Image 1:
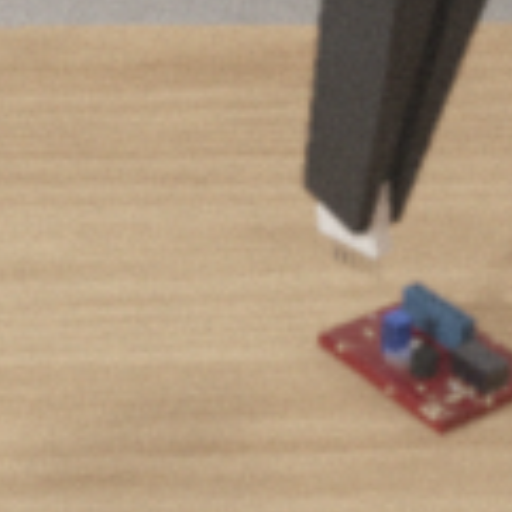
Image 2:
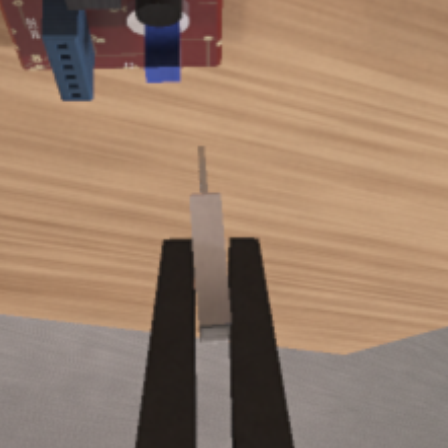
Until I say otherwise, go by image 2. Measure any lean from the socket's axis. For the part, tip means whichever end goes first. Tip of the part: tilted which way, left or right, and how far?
4° to the left

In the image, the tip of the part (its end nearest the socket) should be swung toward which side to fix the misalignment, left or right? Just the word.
right

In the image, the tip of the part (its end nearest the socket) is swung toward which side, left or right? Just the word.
left

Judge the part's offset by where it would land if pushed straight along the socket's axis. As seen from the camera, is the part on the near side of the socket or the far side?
far

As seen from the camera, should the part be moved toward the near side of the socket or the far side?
near

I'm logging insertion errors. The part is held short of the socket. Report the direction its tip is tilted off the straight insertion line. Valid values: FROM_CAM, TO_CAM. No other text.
TO_CAM

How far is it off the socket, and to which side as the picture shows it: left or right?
15.8 mm to the right

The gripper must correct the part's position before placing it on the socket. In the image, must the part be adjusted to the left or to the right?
To the left

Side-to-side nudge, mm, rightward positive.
-15.8 mm
